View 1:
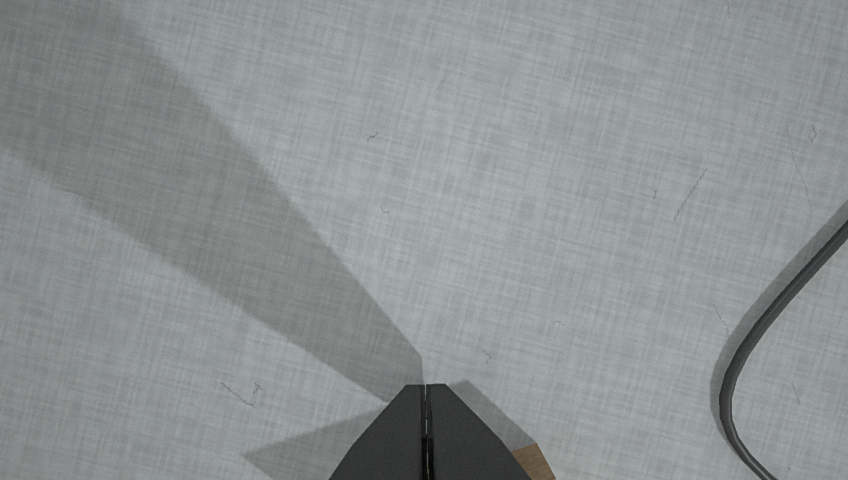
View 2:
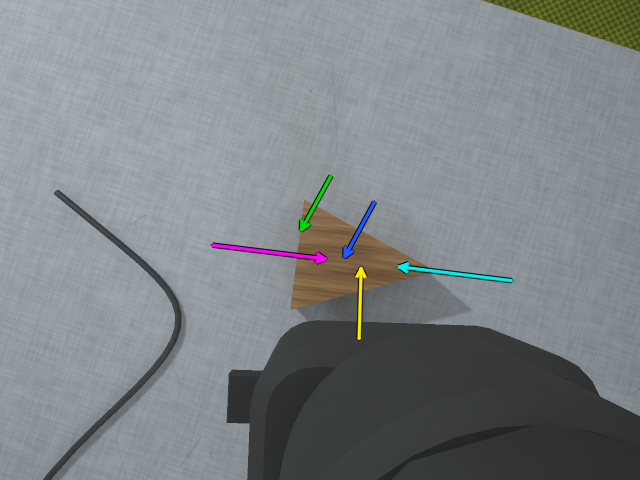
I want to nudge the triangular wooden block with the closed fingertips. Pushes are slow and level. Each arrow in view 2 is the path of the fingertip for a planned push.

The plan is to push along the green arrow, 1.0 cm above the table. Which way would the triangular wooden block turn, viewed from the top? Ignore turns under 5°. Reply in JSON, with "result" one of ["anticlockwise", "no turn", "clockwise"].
{"result": "anticlockwise"}
